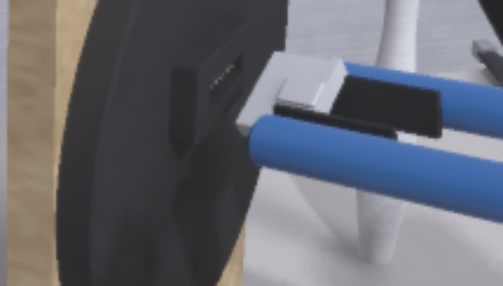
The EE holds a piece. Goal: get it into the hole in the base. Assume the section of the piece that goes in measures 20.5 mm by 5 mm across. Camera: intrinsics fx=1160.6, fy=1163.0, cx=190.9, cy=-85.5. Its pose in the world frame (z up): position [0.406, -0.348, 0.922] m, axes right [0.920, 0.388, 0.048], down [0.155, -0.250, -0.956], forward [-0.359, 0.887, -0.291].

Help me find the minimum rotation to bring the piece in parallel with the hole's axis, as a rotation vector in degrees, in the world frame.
[0, 8, 13]
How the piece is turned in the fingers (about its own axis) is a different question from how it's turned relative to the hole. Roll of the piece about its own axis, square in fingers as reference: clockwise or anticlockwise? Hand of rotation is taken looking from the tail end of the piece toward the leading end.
anticlockwise
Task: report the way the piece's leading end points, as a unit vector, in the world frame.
[-0.96, 0.22, -0.14]
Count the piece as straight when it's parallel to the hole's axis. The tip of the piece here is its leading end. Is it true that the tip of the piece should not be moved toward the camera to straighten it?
No
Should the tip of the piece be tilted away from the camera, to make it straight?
No
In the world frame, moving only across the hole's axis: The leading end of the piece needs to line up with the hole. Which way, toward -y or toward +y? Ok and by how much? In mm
+y, 9 mm
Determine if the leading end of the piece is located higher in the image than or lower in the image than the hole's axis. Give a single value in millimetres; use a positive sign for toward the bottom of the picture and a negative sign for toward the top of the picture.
+1
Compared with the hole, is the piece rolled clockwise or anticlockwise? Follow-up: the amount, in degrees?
anticlockwise, 32°
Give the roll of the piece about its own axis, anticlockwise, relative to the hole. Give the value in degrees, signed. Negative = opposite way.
+32
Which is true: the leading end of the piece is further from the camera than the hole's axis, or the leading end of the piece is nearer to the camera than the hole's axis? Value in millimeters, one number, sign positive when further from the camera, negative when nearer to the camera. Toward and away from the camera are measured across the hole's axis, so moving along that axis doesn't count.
-9
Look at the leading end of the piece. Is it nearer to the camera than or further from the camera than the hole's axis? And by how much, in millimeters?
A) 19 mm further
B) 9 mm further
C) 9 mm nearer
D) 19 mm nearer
C
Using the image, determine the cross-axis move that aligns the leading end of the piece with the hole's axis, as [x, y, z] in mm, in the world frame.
[0.0, 8.7, -2.9]
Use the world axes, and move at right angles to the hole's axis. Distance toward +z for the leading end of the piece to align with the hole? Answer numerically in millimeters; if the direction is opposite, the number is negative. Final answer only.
-3
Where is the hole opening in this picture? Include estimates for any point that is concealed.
(226,79)
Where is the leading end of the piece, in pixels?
(258,92)
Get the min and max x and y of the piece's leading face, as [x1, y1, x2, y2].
[234, 49, 281, 136]
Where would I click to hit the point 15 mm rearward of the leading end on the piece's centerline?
(317,103)
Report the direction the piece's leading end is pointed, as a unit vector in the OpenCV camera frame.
[-0.81, -0.07, 0.59]
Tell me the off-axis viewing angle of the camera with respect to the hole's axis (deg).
72°
